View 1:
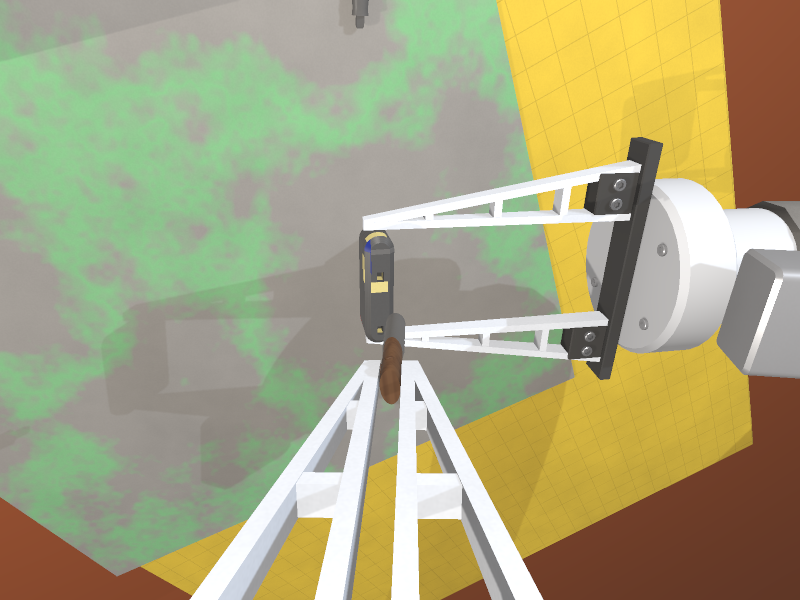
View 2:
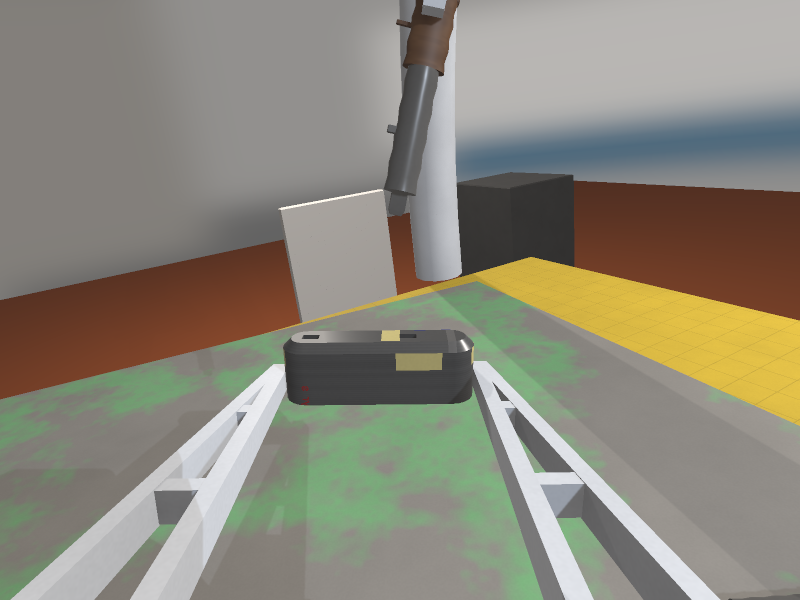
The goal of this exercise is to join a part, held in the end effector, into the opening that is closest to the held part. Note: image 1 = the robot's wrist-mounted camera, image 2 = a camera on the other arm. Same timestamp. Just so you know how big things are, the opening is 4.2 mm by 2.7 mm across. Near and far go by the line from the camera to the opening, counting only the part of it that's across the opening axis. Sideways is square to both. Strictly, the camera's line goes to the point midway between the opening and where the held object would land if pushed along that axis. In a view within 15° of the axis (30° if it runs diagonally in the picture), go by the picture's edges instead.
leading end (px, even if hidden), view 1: (396, 319)
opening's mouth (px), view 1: (380, 277)
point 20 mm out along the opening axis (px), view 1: (390, 299)
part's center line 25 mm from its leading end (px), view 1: (393, 343)
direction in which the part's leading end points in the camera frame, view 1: [0.02, -0.26, 0.97]
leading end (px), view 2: (395, 215)
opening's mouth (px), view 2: (408, 335)
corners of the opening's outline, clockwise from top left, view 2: (399, 334), (416, 333), (416, 337), (399, 338)
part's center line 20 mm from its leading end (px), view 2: (412, 128)
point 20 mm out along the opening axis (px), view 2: (407, 258)
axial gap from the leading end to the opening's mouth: 30.3 mm
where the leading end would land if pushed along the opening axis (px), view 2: (397, 335)
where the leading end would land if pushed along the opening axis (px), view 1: (380, 283)
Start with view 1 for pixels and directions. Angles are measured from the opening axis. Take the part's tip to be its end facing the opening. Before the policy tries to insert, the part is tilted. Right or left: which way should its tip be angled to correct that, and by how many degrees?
Left, 8 degrees
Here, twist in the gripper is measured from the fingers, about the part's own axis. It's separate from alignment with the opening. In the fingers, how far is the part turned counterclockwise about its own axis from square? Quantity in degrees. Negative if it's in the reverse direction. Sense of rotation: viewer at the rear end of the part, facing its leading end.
6
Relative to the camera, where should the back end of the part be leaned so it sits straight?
Away from the camera
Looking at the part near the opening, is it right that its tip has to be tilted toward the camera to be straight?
Yes
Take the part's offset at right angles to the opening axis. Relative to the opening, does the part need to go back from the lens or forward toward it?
Forward toward the lens, 2.4 mm.
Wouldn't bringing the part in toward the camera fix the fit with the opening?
Yes
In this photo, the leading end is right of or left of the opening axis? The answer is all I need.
left
